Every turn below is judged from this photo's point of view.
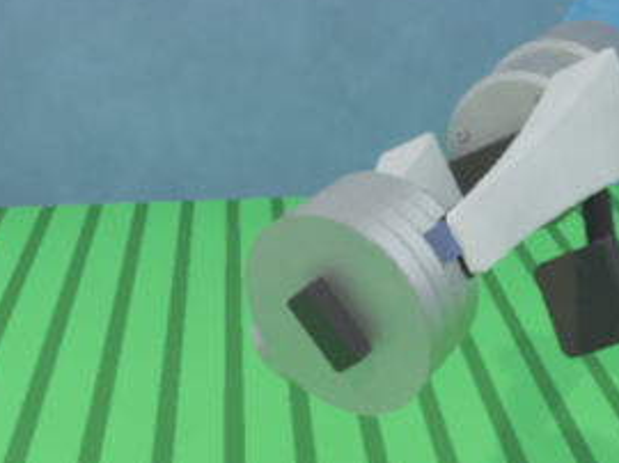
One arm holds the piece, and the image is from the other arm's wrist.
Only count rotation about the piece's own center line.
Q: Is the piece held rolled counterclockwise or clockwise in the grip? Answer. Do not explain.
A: Counterclockwise
